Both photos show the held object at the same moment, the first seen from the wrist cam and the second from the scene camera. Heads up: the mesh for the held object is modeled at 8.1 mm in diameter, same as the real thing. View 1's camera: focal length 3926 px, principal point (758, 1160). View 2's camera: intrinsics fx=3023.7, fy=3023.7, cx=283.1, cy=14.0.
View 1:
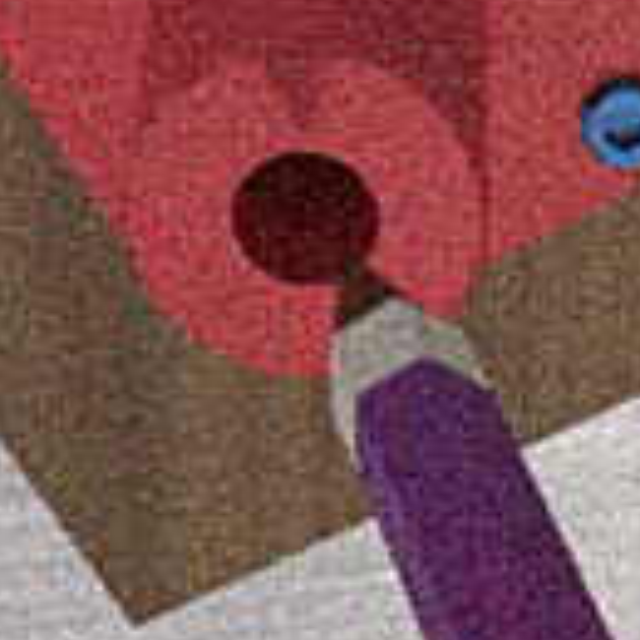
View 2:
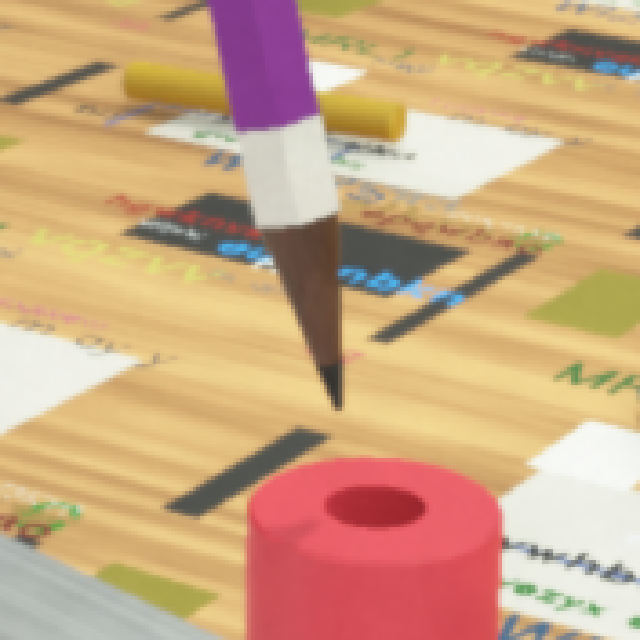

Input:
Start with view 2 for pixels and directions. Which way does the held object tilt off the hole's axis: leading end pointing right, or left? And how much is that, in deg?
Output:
12.8° right

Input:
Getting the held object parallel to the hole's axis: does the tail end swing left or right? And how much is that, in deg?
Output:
12.8° right

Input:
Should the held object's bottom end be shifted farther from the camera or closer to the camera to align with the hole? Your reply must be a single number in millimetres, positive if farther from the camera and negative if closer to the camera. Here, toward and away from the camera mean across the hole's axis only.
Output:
-0.9

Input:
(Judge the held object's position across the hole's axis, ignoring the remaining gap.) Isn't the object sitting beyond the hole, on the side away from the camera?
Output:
Yes

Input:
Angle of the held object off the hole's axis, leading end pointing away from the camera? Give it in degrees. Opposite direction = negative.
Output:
-3.5

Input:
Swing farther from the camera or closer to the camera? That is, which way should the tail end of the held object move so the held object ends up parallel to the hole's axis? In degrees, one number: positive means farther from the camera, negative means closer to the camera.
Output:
-3.5
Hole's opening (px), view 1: (305, 219)
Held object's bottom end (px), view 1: (347, 257)
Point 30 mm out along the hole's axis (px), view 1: (286, 491)
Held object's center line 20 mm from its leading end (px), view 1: (405, 390)
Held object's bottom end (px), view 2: (338, 409)
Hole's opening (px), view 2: (375, 506)
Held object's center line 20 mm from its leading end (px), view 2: (290, 180)
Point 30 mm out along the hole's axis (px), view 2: (384, 164)
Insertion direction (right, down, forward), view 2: [-0.02, 0.97, 0.26]
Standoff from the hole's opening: 8.3 mm
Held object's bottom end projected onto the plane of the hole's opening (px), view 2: (336, 500)
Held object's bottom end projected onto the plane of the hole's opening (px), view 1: (350, 188)

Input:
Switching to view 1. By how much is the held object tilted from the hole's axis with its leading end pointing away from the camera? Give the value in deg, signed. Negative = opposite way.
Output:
9.1

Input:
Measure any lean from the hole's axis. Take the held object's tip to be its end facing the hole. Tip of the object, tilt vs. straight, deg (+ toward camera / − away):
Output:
-9.1°

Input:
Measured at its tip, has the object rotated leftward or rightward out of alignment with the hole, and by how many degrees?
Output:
Leftward, 9.8°

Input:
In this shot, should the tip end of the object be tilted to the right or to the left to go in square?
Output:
It should be tilted to the right.
